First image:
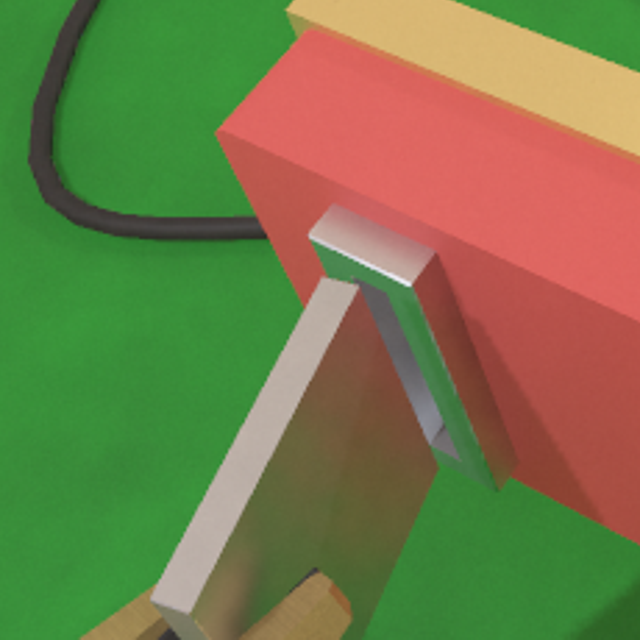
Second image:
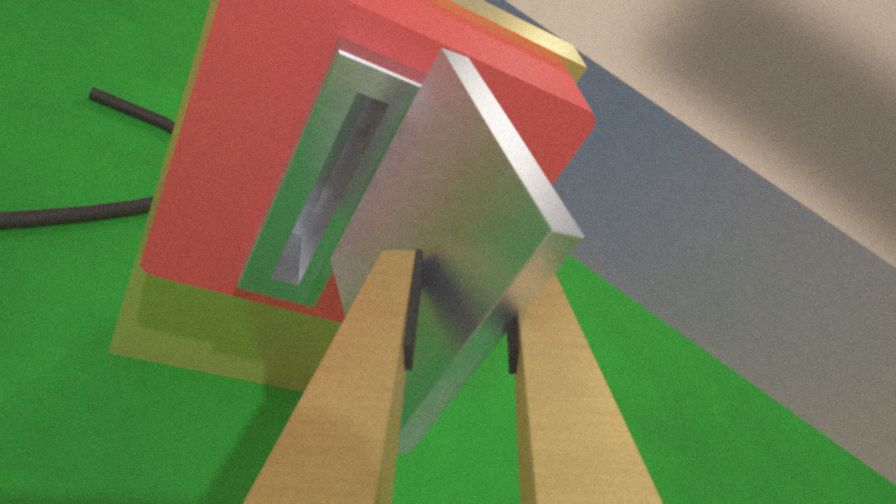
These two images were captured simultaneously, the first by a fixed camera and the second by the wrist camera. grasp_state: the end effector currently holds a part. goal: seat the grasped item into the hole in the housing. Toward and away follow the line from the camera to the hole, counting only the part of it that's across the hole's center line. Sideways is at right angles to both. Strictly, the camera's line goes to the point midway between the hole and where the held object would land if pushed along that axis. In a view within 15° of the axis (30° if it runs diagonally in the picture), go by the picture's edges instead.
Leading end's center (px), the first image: (385, 377)
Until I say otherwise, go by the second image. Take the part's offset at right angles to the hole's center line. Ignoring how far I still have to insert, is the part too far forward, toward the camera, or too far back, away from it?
It's too far forward.
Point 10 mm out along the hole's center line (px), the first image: (374, 422)
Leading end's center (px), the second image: (392, 167)
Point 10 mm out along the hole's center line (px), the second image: (323, 226)
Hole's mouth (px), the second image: (324, 199)
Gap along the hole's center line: 9.1 mm
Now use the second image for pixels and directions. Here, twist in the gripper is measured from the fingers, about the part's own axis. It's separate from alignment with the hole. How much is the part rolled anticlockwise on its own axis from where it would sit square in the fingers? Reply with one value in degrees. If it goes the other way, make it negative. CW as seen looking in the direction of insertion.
-29
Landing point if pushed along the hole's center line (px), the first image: (419, 331)
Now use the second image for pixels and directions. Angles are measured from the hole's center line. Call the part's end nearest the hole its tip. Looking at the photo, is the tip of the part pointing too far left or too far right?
It's pointing too far left.
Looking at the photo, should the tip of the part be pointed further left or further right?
It should be pointed further right.
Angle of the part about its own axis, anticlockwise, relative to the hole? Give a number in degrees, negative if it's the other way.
0
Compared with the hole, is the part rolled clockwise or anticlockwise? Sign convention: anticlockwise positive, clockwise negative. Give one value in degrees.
0
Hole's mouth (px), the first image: (409, 374)
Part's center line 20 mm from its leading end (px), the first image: (329, 493)
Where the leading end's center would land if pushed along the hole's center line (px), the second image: (389, 144)
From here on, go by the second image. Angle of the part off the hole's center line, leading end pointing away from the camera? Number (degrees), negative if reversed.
-4
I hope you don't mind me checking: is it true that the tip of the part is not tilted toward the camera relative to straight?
No
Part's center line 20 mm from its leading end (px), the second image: (418, 231)
